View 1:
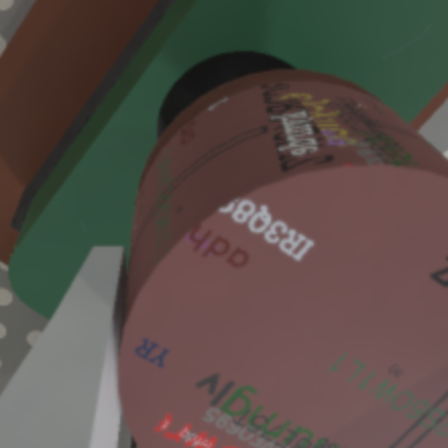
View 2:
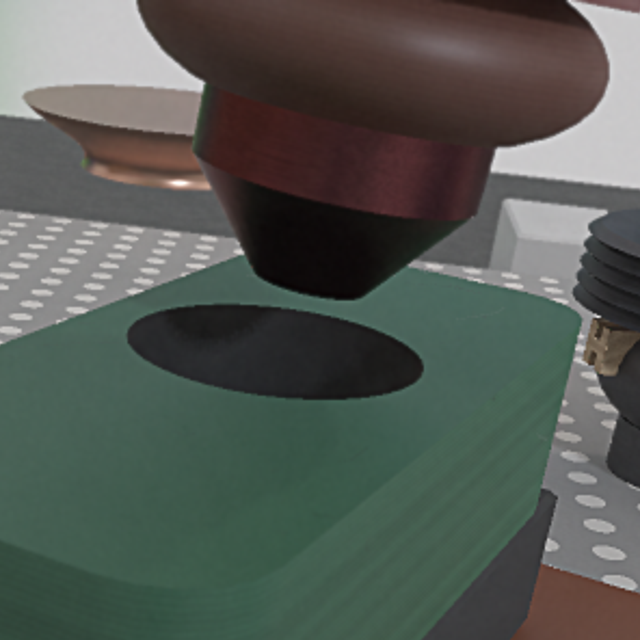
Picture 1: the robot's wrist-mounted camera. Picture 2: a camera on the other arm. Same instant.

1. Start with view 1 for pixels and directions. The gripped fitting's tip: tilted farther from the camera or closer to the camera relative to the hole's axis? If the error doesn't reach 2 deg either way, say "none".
none
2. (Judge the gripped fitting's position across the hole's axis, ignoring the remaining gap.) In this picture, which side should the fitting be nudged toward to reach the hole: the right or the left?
It should be nudged toward the left.
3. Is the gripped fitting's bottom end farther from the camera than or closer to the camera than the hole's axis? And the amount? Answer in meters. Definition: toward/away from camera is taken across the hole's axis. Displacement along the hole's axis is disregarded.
0.000 m
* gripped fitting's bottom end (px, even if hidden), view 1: (257, 150)
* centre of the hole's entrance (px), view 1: (241, 135)
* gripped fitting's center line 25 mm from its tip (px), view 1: (282, 216)
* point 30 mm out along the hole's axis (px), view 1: (247, 209)
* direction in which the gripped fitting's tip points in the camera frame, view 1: [-0.10, -0.52, 0.85]
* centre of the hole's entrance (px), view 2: (274, 347)
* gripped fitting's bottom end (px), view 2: (308, 281)
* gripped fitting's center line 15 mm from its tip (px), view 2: (346, 127)
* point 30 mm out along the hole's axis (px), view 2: (316, 32)
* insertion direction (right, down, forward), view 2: [-0.09, 0.87, 0.49]
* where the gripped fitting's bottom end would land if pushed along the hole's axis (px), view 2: (299, 349)
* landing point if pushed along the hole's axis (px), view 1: (255, 135)
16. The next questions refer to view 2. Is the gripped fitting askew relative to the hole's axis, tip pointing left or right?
left
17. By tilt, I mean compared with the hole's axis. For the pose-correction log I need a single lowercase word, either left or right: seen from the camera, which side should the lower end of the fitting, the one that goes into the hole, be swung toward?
right
